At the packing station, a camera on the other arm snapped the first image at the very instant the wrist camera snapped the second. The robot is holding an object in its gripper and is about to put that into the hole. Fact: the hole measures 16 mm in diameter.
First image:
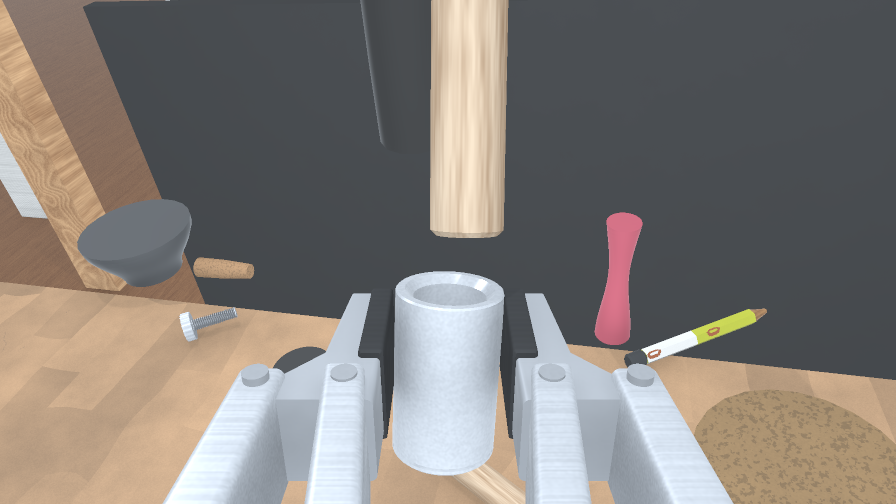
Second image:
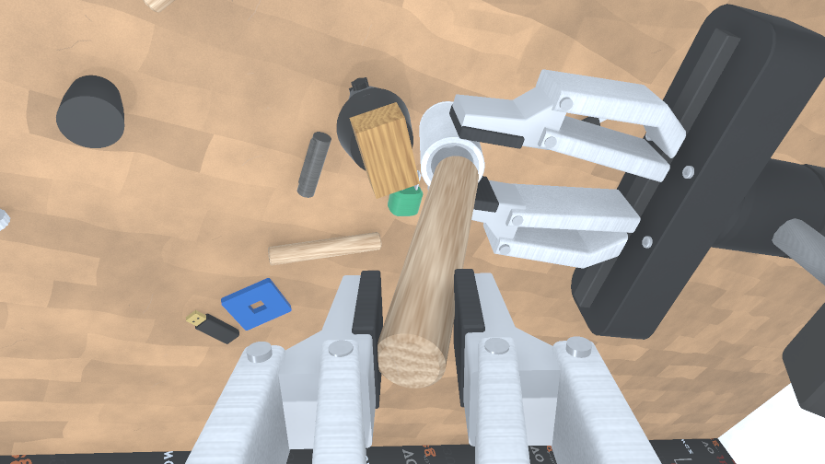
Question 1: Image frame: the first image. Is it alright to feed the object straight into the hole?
Not yet. Swing the object's tail end 2.2° to the right and 9.9° nearer to the camera, pivoting on its tip. Shift the object 3 mm to the left. Then slide it straight in.
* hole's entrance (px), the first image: (450, 288)
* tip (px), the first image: (466, 234)
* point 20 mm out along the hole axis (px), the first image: (454, 198)
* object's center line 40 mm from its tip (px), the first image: (469, 38)
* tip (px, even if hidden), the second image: (456, 175)
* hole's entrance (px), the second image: (452, 167)
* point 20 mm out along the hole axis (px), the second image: (456, 193)
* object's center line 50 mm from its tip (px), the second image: (437, 253)
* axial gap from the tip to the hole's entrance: 12 mm
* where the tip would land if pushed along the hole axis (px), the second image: (454, 160)
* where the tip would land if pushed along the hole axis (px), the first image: (463, 288)
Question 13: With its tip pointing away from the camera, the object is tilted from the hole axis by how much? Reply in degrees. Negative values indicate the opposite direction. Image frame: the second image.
2.3
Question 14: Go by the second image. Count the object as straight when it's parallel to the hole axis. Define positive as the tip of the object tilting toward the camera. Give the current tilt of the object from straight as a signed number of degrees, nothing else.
-2.3
